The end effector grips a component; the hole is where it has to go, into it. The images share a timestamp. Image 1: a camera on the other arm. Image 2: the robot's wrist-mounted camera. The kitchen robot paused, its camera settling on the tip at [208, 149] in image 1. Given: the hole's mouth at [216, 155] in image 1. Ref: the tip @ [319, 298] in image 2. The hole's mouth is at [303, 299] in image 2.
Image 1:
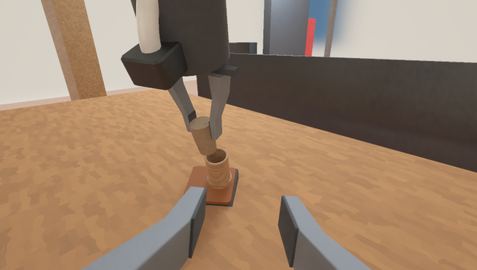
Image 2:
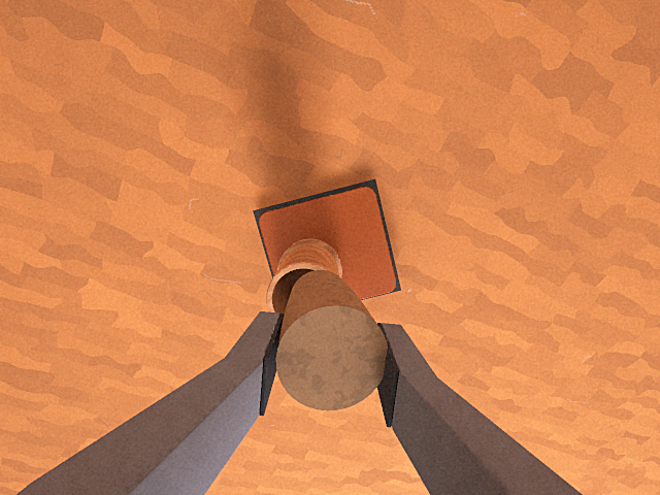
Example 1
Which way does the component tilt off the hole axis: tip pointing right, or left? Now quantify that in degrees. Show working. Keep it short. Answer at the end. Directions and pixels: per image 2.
Tip at [319, 298]
30 mm back along its center line: [328, 339]
If it were straight, that would be at [316, 338]
The difference has a component of 11.9 px right
At about 3.77 px/mm, that's 11.9 / 3.77 = 3.2 mm
Its rear end leans asin(3.2 / 30) = 6° that way, so its tip points left
So: left, 6°
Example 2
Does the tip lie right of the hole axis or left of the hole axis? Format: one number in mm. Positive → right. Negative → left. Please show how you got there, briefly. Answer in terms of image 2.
Tip at [319, 298], hole at [303, 299]
Gap along the axis ≈ 13.4 mm
Pushed straight in, it lands at [320, 287]
Its miss has a component of 14.8 px right
Scale that way ≈ 2.5 px/mm
Offset = 14.8 / 2.5 = 5.9 mm
So: 5.9
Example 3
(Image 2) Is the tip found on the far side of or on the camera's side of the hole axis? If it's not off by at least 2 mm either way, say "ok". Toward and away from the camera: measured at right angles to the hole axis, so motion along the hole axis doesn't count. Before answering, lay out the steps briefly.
Image 2: tip at [319, 298], hole at [303, 299]
Image 1: tip at [208, 149], hole at [216, 155]
Let g be the gap along the axis, d the offset away from image 2's camera, and s the offset to the right in image 2
s ≈ 5.9 mm
In image 2 it looks -1.5 mm out along the axis: 0.35 g + 0.94 d - 0.06 s = -1.5
In image 1 it looks 9.0 mm out along the axis: 0.72 g + 0.53 d + 0.45 s = 9.0
Solving: g = 13.4 mm, d = -6.2 mm
So: camera's side
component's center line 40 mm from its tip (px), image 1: [200, 122]
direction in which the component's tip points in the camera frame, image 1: [0.13, 0.80, 0.59]
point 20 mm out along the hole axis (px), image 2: [299, 320]
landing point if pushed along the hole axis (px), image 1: [209, 157]
